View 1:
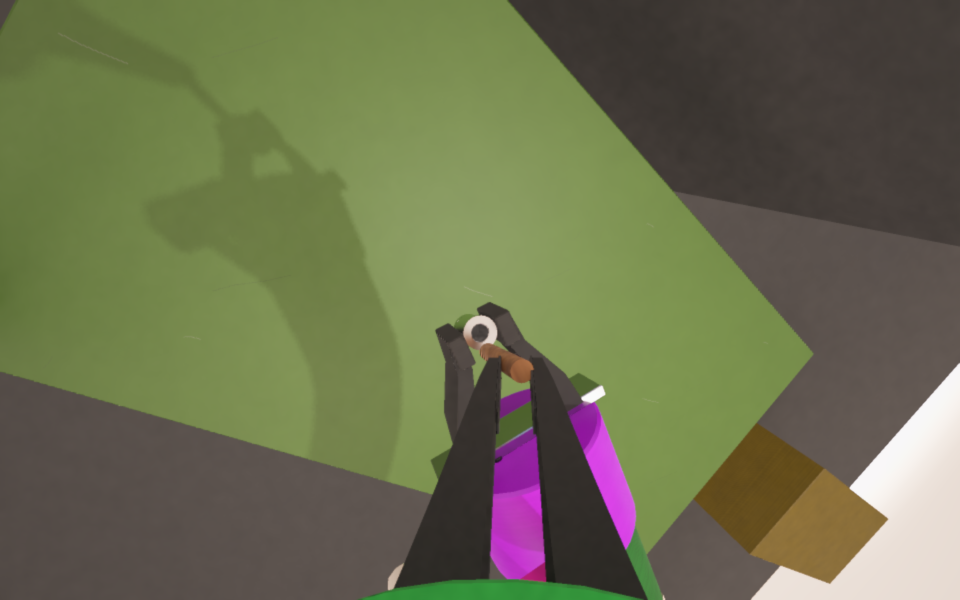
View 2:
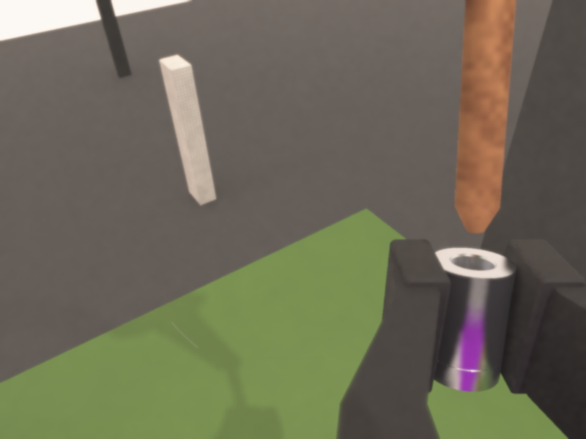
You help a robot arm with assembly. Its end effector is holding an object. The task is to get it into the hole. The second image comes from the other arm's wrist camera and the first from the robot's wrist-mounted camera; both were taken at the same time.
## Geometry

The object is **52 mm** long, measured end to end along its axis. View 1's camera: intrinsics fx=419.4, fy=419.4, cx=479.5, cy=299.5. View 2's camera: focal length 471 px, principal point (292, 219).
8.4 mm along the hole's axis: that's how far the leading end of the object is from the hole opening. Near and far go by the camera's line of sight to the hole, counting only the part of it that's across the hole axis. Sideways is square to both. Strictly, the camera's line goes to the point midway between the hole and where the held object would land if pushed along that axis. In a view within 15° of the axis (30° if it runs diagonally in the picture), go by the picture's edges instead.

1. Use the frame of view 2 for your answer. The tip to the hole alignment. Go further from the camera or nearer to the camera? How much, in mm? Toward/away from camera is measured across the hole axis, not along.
6.7 mm further
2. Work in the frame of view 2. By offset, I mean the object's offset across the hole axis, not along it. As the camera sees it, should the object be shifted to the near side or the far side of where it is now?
the far side
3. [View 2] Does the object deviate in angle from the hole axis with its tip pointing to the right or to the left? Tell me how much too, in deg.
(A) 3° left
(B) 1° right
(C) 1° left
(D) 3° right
D
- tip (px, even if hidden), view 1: (485, 350)
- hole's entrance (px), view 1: (480, 332)
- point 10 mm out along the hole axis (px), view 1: (486, 334)
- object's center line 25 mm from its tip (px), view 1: (500, 358)
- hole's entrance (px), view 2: (472, 261)
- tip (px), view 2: (475, 230)
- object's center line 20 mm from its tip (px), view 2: (482, 114)
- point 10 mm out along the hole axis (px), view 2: (478, 212)
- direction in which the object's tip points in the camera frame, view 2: [0.04, 0.96, 0.27]
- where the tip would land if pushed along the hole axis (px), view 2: (469, 274)
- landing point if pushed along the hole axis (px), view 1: (481, 348)
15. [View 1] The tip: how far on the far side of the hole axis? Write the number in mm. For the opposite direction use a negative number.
2.8
